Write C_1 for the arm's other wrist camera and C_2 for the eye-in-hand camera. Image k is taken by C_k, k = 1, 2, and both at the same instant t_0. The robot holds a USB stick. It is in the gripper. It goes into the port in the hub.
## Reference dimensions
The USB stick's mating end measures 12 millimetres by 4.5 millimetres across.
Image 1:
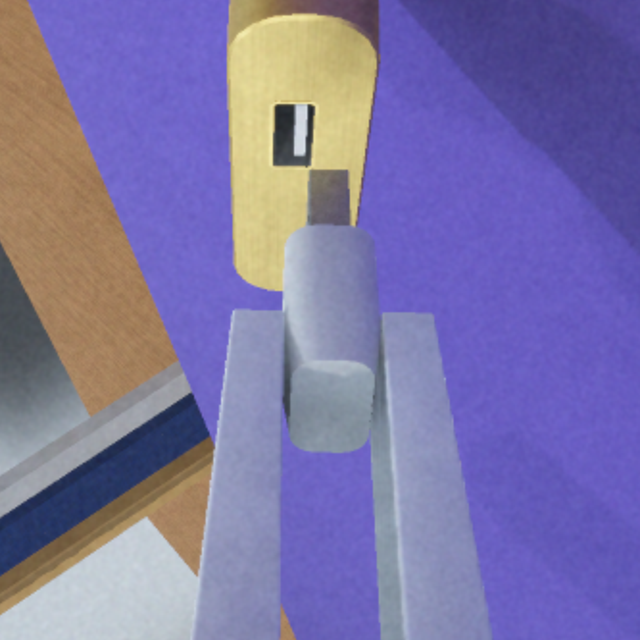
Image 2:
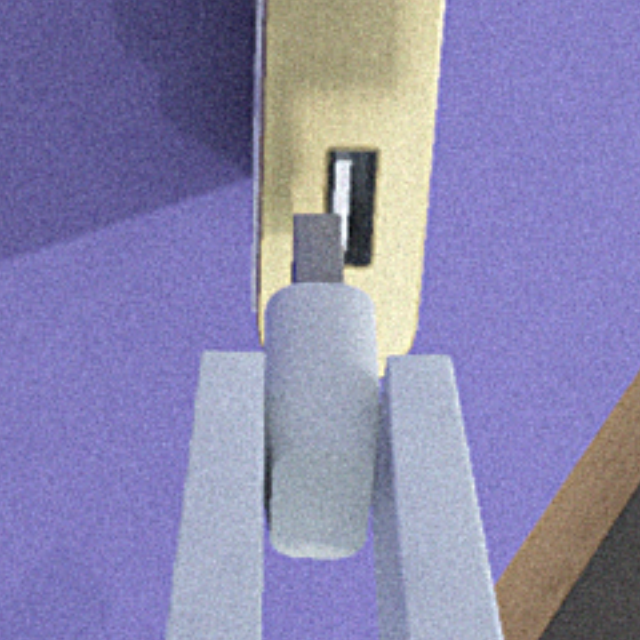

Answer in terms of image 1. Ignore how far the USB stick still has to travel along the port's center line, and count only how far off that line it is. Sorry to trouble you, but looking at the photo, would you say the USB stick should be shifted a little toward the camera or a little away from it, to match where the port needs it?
away
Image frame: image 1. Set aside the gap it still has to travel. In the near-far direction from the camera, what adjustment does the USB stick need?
Move it farther from the camera.
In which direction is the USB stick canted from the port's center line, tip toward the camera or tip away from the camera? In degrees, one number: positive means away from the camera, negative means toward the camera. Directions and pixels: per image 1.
+18
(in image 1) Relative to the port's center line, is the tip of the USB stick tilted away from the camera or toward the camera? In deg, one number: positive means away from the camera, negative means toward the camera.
+18
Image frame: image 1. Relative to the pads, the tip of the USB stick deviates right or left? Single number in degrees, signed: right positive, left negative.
0
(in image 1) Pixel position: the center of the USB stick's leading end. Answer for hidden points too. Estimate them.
(325, 210)
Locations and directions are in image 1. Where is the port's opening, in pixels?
(293, 136)
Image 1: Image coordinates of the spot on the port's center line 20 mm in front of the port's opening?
(290, 279)
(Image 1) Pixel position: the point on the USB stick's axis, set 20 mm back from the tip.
(328, 330)
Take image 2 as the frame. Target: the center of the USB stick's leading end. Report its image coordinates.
(314, 261)
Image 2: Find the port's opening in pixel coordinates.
(350, 209)
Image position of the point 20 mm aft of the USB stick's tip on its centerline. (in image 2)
(318, 410)
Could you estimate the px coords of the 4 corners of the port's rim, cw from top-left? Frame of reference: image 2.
(329, 149), (377, 150), (370, 266), (323, 265)
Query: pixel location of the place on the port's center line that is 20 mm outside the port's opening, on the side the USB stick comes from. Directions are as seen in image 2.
(362, 284)
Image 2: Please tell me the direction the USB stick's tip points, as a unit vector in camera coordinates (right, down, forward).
[0.05, -0.74, 0.67]
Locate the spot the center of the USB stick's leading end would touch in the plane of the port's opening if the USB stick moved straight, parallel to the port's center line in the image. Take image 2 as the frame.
(311, 220)
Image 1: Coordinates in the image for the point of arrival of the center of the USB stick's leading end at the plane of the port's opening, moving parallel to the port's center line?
(326, 130)
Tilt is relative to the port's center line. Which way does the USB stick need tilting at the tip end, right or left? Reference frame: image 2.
Left
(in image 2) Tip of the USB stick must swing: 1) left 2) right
1
